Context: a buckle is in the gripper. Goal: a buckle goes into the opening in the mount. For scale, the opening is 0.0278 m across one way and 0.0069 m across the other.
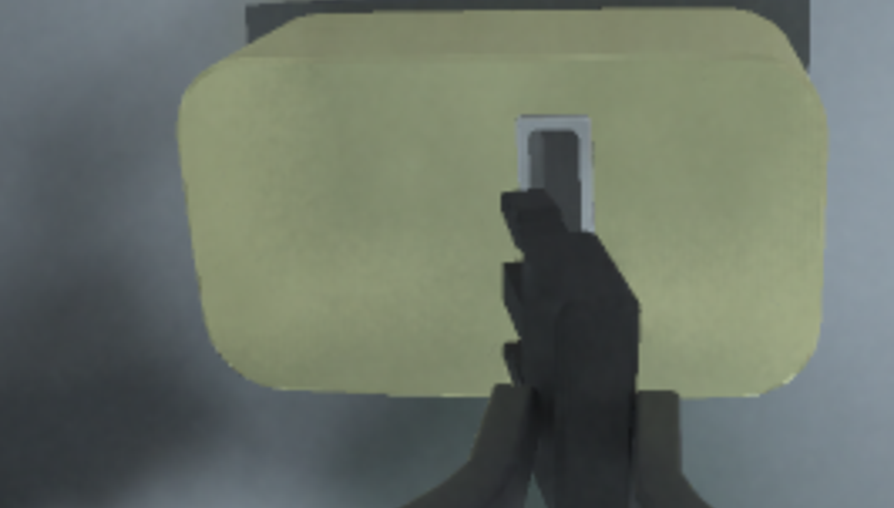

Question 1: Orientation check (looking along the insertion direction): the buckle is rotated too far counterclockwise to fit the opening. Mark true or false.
False

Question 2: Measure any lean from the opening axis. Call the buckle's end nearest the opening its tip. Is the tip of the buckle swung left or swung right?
It's swung left.

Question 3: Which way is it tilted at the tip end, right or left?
left

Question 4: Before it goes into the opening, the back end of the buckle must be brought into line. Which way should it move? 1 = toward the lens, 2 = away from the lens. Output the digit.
1

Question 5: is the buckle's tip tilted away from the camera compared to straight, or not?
no

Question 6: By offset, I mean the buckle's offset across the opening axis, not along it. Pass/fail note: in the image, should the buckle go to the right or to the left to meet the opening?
To the right

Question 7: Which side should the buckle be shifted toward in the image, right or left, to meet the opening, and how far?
Right, 2 mm

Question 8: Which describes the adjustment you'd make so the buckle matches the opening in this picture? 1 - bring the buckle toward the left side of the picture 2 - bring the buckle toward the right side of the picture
2
